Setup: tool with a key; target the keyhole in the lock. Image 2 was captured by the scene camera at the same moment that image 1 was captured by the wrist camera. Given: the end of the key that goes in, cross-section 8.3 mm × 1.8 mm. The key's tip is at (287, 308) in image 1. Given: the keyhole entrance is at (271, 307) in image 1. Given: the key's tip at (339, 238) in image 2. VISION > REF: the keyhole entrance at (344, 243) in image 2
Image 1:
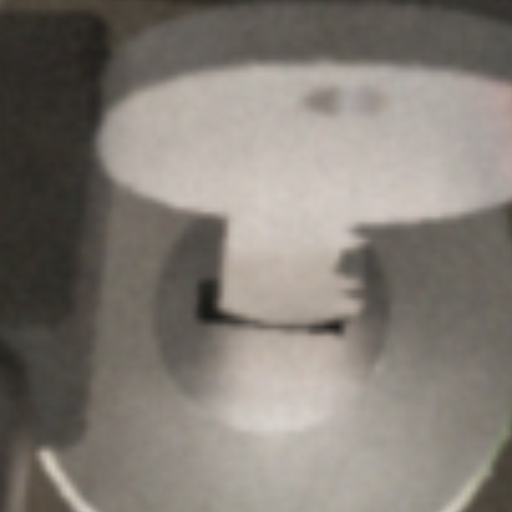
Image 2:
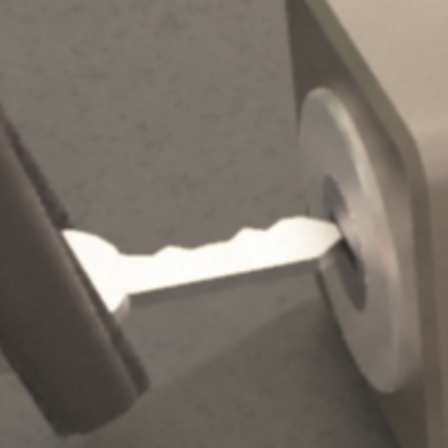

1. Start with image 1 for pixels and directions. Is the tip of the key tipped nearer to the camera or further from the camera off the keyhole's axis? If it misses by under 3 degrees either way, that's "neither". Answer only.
neither
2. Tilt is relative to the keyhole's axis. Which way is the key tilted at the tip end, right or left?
Left
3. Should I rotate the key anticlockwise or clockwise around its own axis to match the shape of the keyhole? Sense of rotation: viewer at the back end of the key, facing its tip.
Clockwise
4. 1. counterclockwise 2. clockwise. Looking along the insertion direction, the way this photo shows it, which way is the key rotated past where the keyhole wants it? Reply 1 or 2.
1
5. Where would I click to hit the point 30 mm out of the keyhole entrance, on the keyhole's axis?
(269, 128)
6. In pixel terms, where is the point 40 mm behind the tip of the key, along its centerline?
(348, 66)
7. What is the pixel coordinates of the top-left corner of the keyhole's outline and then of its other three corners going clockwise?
(199, 278), (348, 292), (344, 337), (194, 322)
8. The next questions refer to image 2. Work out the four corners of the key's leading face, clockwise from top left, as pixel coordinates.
(335, 224), (341, 236), (342, 251), (337, 240)
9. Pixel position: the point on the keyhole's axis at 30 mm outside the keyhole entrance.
(55, 314)
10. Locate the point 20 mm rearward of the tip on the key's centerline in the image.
(145, 275)
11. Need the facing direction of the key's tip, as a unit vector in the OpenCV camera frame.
[0.97, -0.19, 0.15]
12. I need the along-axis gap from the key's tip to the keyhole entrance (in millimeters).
0 mm
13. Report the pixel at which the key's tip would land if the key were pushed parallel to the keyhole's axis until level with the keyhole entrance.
(341, 237)
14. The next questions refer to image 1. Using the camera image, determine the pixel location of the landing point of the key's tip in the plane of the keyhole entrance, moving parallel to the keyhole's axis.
(287, 309)
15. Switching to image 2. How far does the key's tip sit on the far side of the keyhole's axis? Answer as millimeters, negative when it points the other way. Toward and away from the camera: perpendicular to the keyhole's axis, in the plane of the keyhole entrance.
1
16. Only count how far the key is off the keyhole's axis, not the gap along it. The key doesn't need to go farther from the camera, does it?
No, it doesn't.
